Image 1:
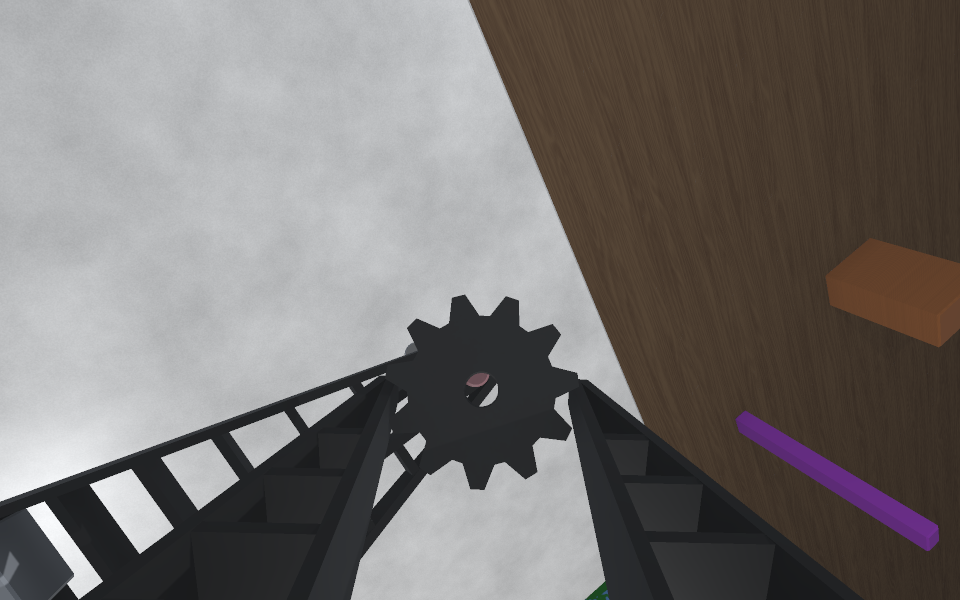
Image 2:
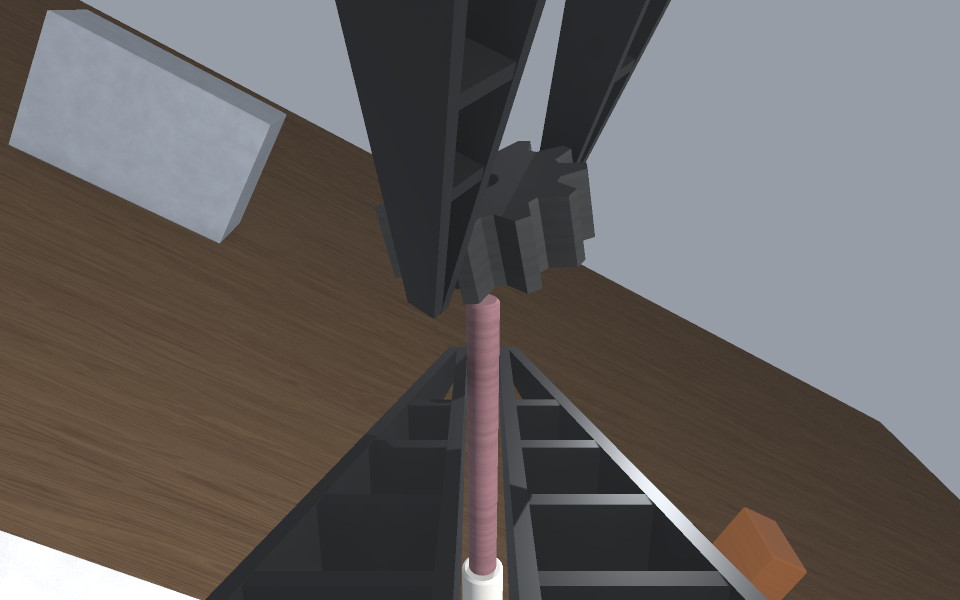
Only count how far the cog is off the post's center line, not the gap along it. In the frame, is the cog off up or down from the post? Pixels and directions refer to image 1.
down

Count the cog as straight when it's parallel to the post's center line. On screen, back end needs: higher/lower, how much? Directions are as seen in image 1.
Lower, 4.9°

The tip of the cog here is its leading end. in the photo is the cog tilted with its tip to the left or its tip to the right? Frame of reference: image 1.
right

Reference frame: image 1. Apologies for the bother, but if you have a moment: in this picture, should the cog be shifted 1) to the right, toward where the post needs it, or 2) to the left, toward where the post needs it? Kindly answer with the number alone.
1
